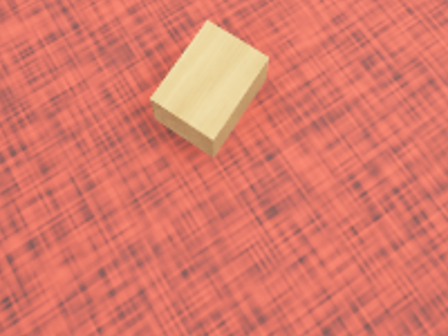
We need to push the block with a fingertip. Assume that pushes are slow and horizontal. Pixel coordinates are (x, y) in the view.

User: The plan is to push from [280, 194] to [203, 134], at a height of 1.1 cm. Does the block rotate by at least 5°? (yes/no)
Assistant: yes
